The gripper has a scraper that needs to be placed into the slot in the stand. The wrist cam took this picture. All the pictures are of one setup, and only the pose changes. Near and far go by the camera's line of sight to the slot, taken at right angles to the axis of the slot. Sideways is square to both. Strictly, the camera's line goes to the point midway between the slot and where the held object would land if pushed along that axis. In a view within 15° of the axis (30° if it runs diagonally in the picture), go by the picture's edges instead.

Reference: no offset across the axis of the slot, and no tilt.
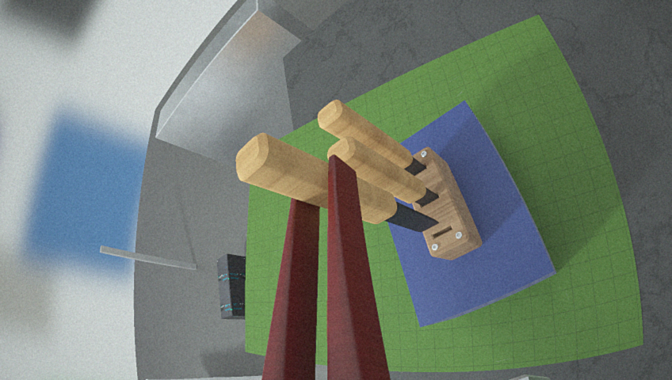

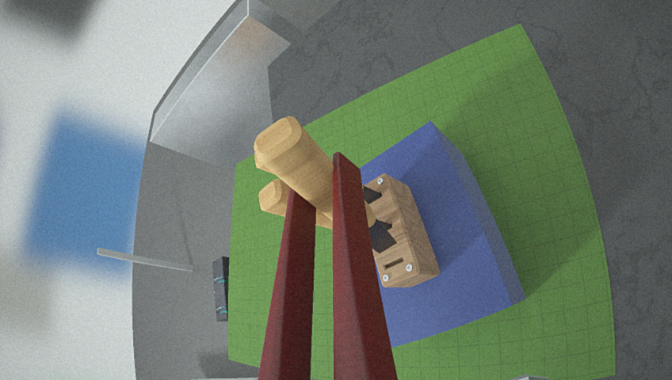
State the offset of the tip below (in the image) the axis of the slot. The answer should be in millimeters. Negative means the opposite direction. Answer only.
-9
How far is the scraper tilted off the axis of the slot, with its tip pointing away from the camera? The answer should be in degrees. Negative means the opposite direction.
15
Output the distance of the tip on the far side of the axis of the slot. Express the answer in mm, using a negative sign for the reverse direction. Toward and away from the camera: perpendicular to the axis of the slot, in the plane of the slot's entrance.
1
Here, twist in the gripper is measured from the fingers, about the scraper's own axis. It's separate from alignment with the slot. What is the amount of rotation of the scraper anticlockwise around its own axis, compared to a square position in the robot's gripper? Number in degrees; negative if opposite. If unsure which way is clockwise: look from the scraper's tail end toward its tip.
11
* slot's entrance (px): (393, 262)
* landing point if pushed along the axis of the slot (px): (394, 249)

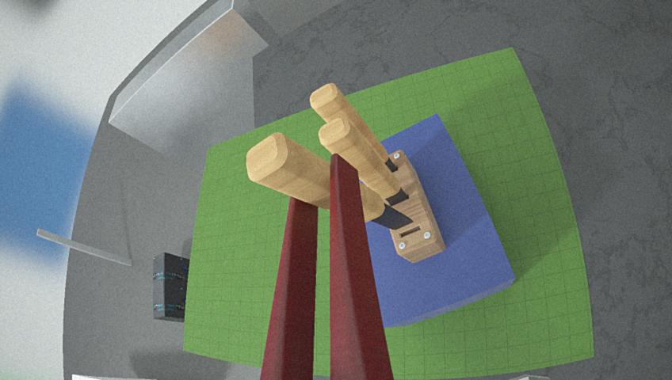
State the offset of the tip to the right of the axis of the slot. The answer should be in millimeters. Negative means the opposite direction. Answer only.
0
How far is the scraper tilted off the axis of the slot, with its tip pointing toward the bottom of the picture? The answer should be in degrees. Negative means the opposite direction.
-6
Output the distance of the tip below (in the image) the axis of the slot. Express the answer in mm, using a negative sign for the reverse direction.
0
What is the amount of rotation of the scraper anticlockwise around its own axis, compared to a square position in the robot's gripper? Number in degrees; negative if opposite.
-1
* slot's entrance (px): (410, 231)
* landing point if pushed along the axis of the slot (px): (410, 230)

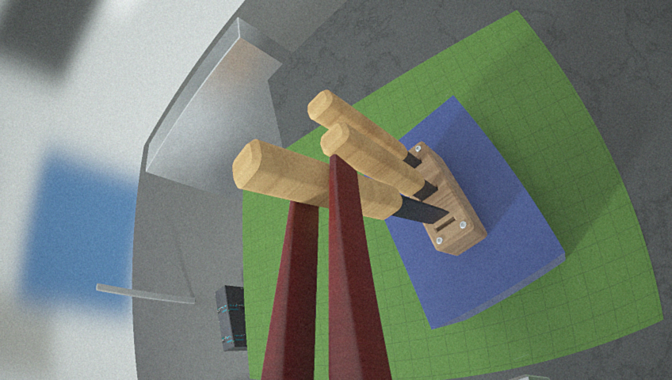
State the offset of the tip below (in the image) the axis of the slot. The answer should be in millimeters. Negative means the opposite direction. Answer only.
-2
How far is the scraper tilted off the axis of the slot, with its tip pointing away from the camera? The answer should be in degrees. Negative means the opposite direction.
-2
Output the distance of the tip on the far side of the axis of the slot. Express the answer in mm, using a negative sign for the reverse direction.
-1
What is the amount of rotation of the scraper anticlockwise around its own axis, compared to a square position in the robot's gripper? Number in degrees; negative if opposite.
4
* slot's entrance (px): (445, 224)
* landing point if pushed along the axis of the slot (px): (448, 221)

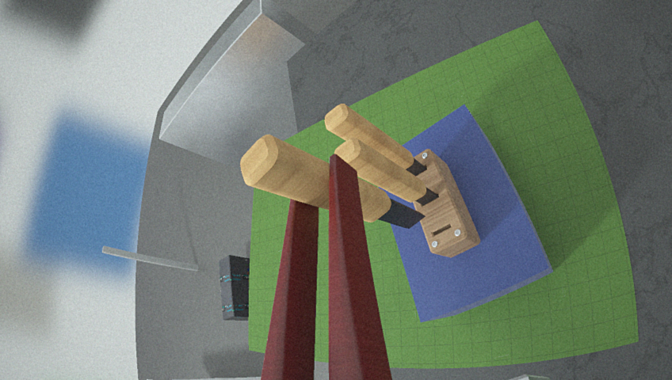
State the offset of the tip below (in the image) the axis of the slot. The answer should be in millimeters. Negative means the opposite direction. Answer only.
2
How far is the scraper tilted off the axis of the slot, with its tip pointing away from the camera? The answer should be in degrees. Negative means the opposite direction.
6
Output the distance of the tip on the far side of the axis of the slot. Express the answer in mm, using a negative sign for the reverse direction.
4
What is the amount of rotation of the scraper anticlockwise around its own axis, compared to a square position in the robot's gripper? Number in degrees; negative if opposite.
10
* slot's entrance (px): (441, 229)
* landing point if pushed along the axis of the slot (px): (435, 229)

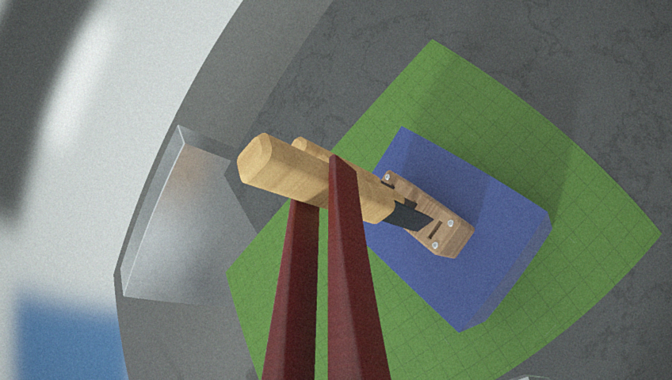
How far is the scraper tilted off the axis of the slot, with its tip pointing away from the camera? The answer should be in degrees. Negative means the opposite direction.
2
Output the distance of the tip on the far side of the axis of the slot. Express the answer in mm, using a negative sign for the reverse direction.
-4
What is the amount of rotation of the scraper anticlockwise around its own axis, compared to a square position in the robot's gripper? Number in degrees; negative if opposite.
9
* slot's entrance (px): (434, 229)
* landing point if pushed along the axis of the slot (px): (440, 231)
